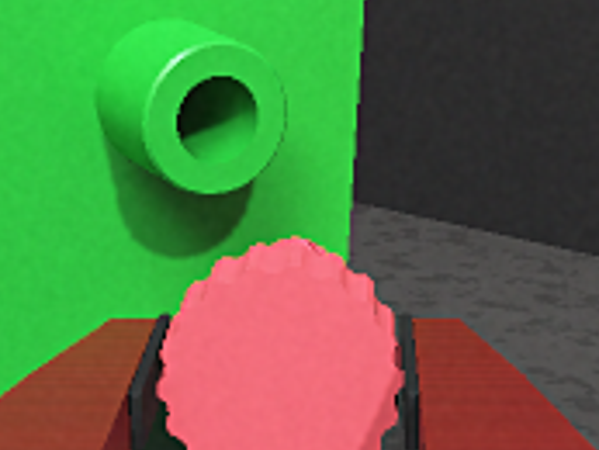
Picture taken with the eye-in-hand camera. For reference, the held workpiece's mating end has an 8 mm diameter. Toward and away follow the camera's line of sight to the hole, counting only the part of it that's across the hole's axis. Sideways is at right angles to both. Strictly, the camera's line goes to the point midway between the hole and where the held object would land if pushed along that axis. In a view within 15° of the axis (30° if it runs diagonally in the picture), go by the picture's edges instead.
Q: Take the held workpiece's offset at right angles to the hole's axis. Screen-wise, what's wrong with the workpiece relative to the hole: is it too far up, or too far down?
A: It's too far down on the screen.
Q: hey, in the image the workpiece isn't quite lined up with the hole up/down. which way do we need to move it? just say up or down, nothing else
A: up
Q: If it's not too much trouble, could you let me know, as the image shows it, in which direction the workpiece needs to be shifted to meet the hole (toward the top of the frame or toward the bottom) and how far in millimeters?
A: Toward the top of the frame, 9.8 mm
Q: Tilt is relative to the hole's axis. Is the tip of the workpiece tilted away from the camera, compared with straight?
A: Yes
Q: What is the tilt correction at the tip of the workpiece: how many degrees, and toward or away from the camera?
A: 27° toward the camera
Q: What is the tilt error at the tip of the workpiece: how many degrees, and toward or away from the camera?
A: 27° away from the camera
